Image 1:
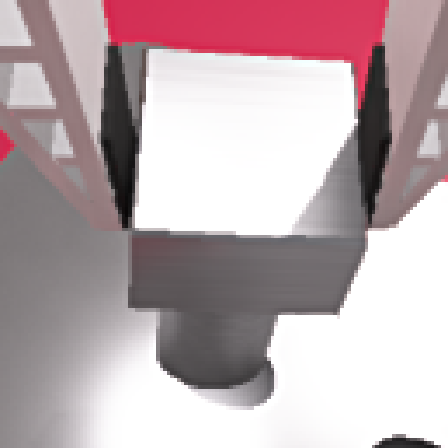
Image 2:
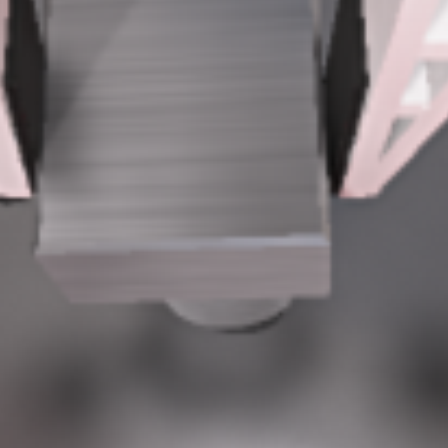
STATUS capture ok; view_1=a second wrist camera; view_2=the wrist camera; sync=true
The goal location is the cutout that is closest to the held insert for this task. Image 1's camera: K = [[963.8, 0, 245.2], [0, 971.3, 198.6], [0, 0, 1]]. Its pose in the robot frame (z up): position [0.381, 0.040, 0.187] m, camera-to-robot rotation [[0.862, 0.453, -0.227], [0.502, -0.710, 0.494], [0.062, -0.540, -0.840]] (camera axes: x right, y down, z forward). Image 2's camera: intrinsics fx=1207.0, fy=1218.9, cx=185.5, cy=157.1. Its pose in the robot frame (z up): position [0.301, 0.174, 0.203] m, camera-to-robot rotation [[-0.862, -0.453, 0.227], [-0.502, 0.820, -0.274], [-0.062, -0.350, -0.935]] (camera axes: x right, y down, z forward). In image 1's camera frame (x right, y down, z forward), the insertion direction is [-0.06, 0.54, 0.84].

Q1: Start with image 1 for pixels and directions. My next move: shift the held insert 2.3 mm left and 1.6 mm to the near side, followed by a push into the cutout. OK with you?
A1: No. That move goes the wrong way. Tilt the held insert's upper end 2 degrees left, pivoting on its tip. Turn it 30 degrees clockwise, as seen from its upper end. Shift the held insert 2.3 mm right and 1.6 mm to the near side. Then push it straight in.
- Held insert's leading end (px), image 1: (210, 355)
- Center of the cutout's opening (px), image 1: (219, 364)
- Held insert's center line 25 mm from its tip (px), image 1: (219, 310)
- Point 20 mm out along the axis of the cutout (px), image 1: (223, 328)
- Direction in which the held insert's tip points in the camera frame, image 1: [-0.10, 0.53, 0.84]
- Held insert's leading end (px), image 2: (228, 285)
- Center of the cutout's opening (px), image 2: (217, 277)
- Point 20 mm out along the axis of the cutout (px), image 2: (213, 249)
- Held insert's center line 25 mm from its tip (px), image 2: (218, 249)
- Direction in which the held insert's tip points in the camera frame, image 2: [0.10, 0.35, 0.93]
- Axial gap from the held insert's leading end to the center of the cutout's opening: 0.7 mm
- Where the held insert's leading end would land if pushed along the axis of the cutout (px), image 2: (228, 286)
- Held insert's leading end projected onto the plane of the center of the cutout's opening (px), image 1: (210, 357)
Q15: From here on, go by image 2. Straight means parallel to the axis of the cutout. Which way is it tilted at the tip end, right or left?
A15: right
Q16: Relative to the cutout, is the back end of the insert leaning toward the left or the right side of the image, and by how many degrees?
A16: Toward the left side, 2 degrees
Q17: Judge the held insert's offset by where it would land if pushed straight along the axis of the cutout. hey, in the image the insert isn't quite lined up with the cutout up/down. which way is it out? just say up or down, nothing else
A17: down
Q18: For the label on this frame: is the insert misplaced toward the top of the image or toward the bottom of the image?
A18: Bottom
